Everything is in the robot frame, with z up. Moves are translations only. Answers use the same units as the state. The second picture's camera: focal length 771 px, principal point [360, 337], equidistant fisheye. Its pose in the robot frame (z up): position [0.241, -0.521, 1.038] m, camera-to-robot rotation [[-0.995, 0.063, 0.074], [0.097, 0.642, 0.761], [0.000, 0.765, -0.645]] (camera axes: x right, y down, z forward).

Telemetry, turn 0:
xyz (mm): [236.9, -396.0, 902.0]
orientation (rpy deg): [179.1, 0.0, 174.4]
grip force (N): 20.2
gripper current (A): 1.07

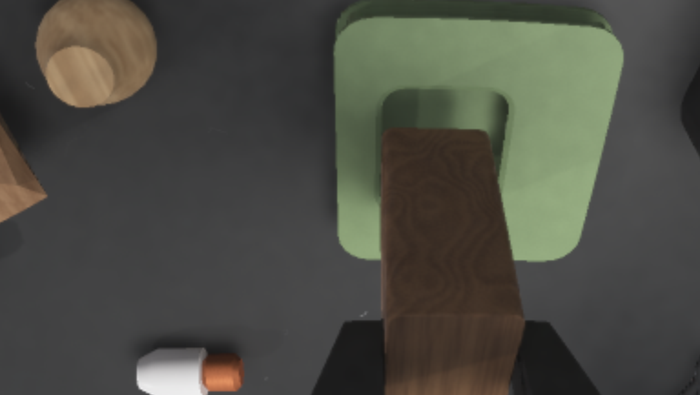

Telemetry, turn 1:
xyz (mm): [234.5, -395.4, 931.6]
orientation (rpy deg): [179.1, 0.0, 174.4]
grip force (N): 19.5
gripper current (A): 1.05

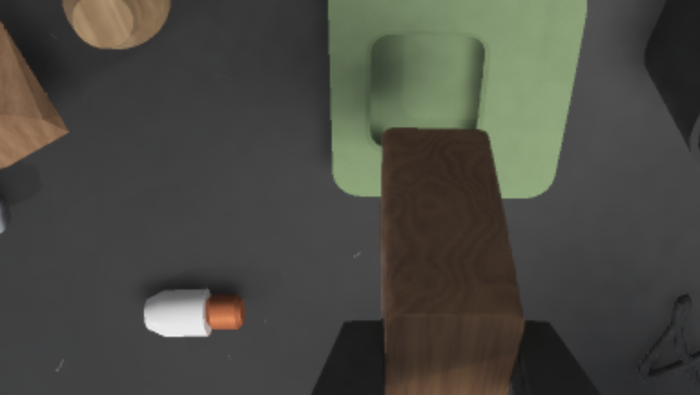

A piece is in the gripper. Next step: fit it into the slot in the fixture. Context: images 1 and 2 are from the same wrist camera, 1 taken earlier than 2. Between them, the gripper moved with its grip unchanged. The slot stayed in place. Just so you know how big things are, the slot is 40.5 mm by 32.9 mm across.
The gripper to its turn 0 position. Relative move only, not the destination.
[2.4, -0.6, -29.6]
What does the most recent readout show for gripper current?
1.05 A
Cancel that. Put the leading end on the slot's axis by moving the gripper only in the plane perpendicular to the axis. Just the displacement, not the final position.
[-1.0, -2.3, 0.0]
